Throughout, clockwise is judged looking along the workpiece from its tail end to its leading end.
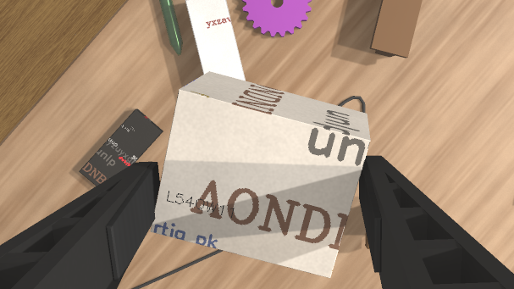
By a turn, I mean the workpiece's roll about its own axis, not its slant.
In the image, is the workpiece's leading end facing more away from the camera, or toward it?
Away
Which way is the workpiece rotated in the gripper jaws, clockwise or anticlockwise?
Clockwise
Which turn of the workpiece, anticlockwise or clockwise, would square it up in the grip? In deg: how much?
16° anticlockwise
